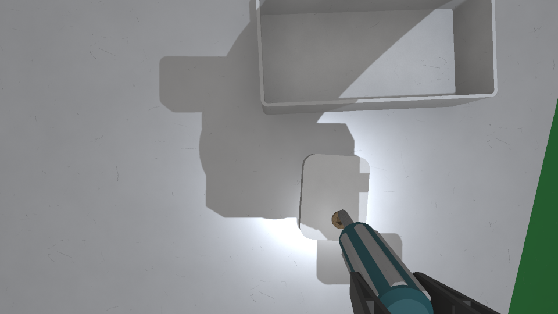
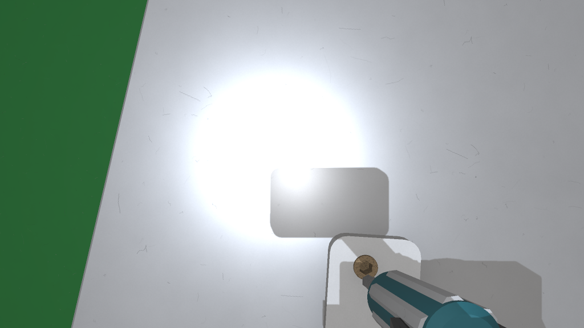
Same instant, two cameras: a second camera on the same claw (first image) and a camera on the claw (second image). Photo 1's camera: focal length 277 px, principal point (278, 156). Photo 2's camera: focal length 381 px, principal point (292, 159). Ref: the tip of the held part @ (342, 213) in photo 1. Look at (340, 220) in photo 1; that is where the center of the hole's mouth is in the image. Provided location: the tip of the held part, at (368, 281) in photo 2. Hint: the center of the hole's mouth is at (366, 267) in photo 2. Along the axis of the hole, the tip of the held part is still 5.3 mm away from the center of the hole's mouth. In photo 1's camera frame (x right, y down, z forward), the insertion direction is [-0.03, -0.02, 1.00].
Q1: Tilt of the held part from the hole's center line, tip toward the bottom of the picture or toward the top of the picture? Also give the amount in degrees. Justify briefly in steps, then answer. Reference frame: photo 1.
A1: Tip at (342, 213)
50 mm back along its center line: (357, 239)
If it were straight, that would be at (361, 230)
The difference has a component of 9.3 px toward the bottom of the picture
At about 1.49 px/mm, that's 9.3 / 1.49 = 6.2 mm
Its tail end leans asin(6.2 / 50) = 7° that way, so its tip points toward the top of the picture
So: Up, 7 degrees

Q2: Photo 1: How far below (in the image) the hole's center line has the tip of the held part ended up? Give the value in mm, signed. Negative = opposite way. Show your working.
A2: Tip at (342, 213), hole at (340, 220)
Gap along the axis ≈ 5.3 mm
Pushed straight in, it lands at (340, 212)
Its miss has a component of 7.8 px toward the top of the picture
Scale that way ≈ 1.15 px/mm
Offset = 7.8 / 1.15 = 6.8 mm
So: -6.8

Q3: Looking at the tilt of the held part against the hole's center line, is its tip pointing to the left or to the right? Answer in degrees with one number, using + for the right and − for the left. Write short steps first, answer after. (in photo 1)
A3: Tip at (342, 213)
50 mm back along its center line: (357, 239)
If it were straight, that would be at (361, 230)
The difference has a component of 3.6 px to the left
At about 1.49 px/mm, that's 3.6 / 1.49 = 2.4 mm
Its tail end leans asin(2.4 / 50) = 3° that way, so its tip points to the right
So: 3

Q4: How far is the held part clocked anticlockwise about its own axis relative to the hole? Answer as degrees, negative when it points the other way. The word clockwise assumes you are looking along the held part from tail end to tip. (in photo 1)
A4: 3

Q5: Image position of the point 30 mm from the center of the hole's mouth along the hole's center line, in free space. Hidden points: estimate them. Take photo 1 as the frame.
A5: (350, 230)

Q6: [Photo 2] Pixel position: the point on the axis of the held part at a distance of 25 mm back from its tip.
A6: (378, 288)

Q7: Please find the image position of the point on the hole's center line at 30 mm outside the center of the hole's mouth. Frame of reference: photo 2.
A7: (376, 281)

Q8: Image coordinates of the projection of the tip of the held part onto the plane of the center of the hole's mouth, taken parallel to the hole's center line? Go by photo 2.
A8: (366, 278)
